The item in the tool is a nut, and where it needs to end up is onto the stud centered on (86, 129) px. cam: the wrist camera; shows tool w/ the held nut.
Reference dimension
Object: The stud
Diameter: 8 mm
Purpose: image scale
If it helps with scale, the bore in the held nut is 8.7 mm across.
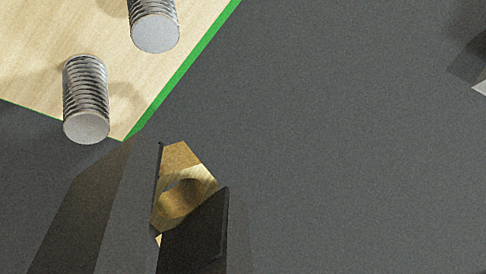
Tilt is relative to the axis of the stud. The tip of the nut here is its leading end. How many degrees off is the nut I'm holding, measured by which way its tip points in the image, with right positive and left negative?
-21°
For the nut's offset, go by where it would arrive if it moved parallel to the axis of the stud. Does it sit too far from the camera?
Yes.
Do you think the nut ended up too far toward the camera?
No
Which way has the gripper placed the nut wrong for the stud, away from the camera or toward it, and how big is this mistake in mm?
Away from the camera, 2.2 mm.
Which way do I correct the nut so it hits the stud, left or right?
left
